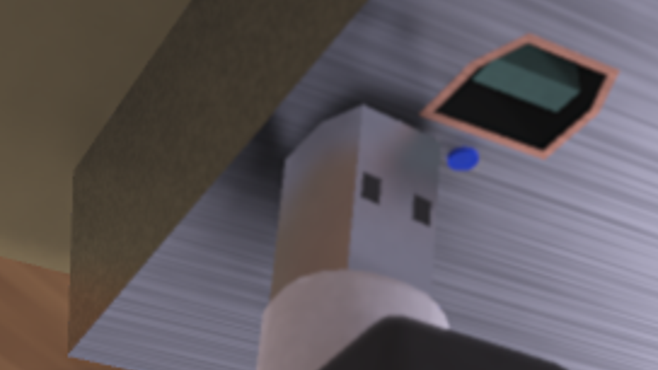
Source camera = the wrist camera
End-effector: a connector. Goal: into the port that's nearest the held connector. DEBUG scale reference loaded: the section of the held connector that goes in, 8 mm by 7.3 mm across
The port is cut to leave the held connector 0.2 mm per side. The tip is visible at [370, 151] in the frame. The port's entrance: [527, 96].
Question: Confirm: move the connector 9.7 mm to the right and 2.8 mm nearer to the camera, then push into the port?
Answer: Not yet. Tilt the connector's tail end 7° to the right and 2° further from the camera, pivoting on its tip. Then make that move, and slide it straight in.
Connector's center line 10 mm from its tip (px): [358, 289]
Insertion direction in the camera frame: [-0.04, -0.94, 0.35]
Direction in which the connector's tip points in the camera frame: [0.08, -0.92, 0.38]
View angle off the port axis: 53°

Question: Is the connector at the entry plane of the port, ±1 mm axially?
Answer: Yes
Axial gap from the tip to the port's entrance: 0.7 mm
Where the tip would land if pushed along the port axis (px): [370, 141]
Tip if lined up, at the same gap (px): [528, 106]
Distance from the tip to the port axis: 10.1 mm
